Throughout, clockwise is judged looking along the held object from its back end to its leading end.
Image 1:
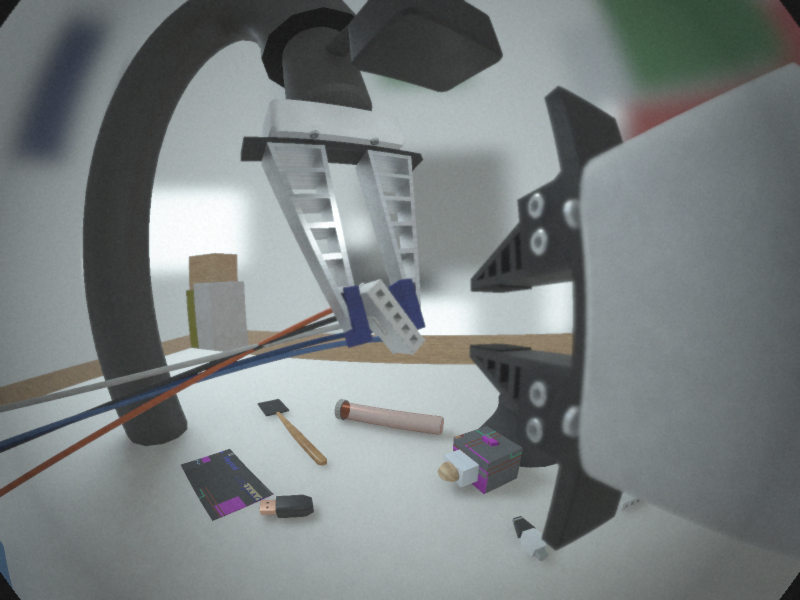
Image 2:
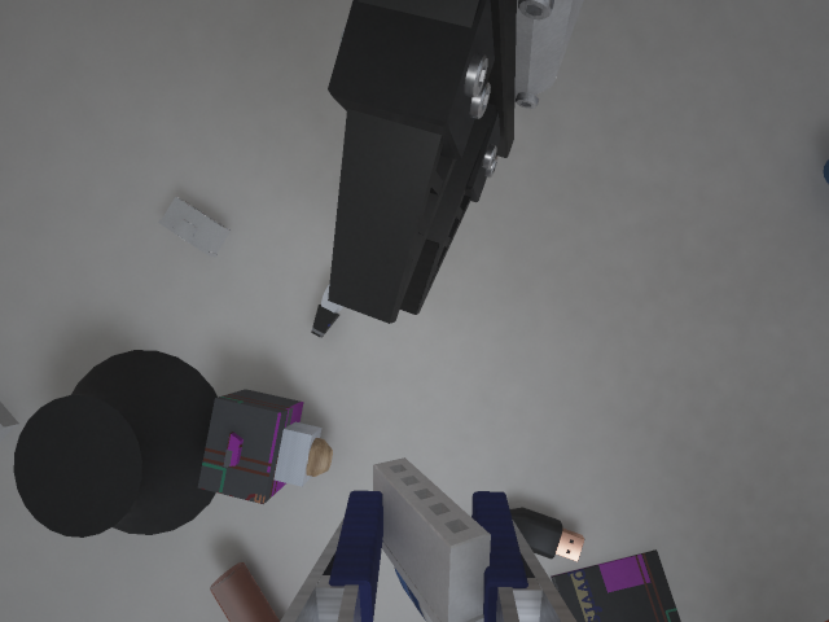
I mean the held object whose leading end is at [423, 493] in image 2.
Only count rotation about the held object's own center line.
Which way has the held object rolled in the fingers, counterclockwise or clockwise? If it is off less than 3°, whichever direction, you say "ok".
clockwise
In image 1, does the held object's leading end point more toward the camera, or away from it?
toward
